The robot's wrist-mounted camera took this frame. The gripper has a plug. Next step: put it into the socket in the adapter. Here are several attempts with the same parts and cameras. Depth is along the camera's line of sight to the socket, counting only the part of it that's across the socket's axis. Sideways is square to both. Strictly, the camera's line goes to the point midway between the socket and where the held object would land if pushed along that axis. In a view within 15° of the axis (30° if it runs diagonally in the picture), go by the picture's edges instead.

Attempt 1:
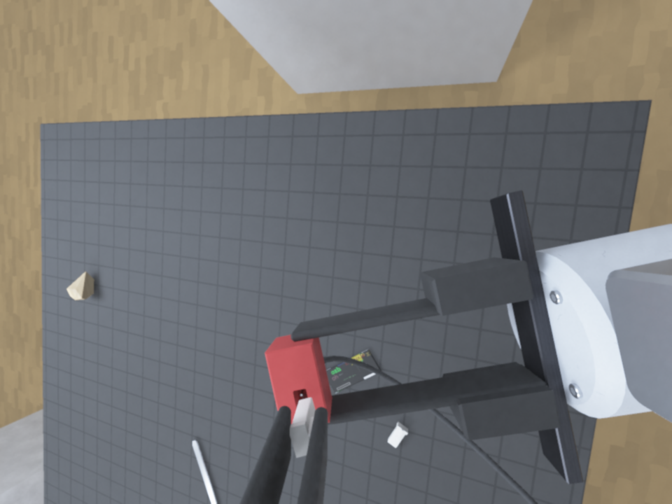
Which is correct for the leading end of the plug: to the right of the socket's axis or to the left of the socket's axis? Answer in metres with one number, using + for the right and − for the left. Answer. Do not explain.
0.0033
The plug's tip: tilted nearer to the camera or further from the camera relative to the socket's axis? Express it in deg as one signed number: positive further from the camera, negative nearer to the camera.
0
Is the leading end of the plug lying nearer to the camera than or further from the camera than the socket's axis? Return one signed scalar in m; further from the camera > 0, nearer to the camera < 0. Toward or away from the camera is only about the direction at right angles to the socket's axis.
-0.0010
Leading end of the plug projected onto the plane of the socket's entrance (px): x=310, y=399
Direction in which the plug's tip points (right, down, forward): [0.04, -0.02, 1.00]

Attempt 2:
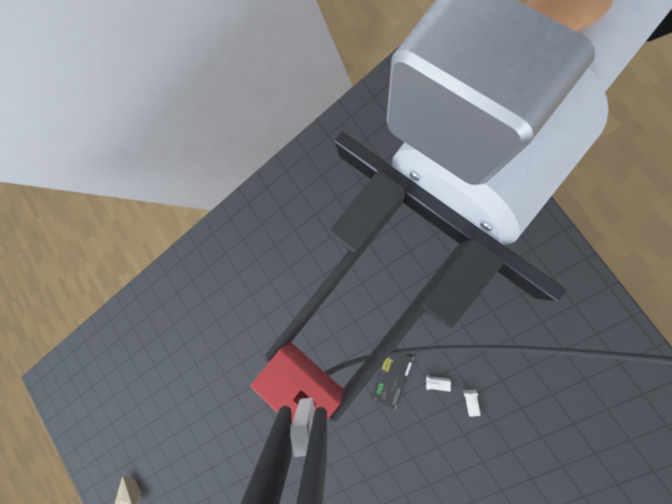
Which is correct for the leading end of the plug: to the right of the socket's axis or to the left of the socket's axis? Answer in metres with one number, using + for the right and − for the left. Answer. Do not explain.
0.0023
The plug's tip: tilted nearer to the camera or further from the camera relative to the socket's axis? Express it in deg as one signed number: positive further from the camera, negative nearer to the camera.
-8
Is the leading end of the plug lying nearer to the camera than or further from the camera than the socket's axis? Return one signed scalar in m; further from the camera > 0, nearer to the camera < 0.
-0.0015
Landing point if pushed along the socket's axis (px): x=311, y=401
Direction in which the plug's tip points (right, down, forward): [0.04, -0.02, 1.00]

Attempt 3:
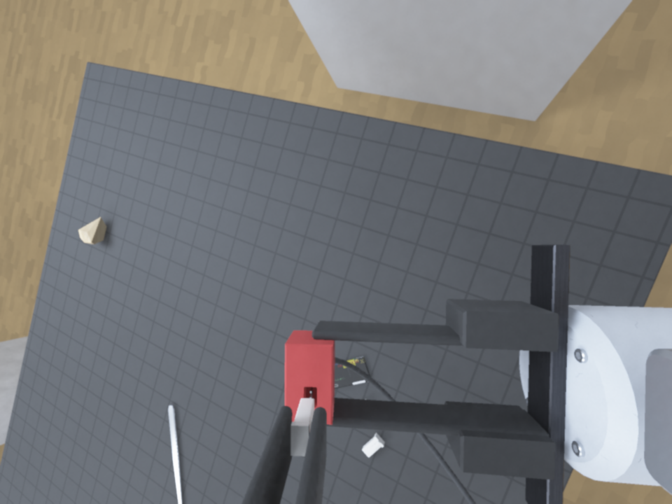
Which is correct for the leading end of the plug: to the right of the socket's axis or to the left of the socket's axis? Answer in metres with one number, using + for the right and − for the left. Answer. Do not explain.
0.0000
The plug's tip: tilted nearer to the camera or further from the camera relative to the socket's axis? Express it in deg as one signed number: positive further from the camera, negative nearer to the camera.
0
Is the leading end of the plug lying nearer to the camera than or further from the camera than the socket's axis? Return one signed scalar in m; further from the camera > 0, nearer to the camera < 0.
0.0000
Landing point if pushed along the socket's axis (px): x=310, y=397
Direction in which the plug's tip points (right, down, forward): [0.04, -0.02, 1.00]

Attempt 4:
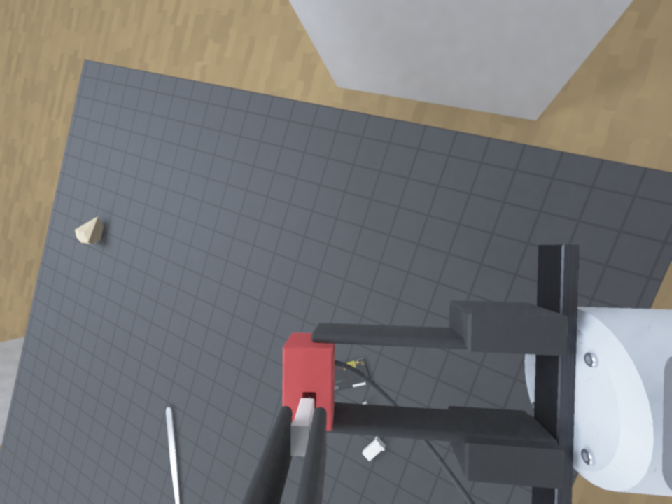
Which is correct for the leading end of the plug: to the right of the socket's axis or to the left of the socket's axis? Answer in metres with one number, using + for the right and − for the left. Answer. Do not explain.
-0.0001
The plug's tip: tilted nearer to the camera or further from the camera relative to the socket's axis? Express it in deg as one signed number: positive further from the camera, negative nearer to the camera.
0
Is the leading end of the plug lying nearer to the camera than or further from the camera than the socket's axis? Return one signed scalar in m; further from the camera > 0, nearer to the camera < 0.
0.0001
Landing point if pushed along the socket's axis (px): x=308, y=402
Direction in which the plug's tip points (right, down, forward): [0.04, -0.02, 1.00]

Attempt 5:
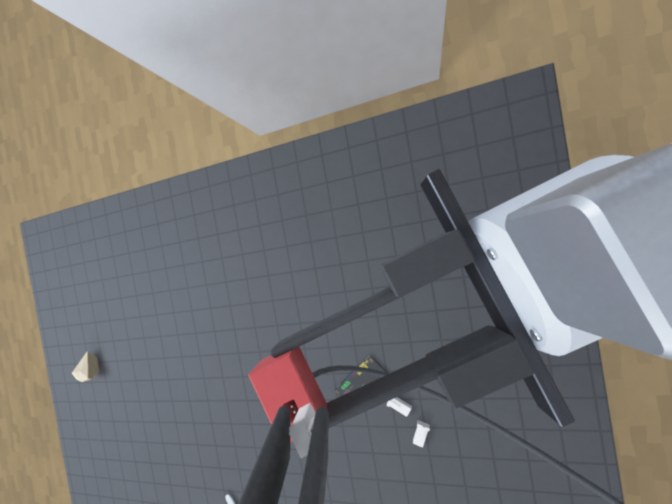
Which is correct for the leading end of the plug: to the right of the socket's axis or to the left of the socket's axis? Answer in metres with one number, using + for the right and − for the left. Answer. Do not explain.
0.0069
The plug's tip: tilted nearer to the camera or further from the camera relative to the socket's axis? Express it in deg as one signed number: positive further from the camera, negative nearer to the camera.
6
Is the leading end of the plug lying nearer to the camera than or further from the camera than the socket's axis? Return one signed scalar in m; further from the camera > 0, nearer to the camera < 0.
-0.0063
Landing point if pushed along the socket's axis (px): x=313, y=401
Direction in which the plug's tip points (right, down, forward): [0.05, 0.15, 0.99]
